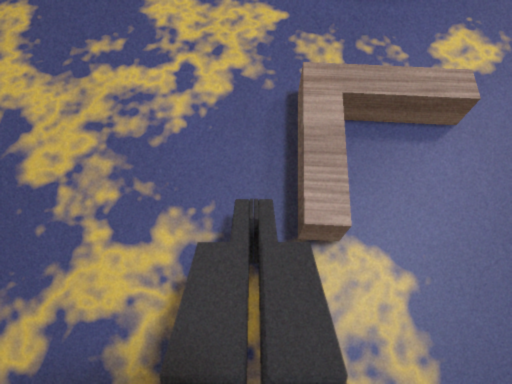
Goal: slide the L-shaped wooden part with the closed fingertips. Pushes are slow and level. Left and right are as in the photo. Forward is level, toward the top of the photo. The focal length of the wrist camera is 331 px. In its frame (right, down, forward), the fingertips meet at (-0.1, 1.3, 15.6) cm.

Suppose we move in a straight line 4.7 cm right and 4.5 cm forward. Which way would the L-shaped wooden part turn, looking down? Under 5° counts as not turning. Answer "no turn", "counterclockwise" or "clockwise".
counterclockwise

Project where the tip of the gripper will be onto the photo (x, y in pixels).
(342, 139)

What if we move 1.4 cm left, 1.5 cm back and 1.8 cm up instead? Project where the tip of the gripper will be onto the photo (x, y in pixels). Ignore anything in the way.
(218, 240)

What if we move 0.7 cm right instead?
(268, 220)

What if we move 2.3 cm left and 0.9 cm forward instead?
(206, 202)

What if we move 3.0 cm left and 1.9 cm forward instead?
(192, 183)
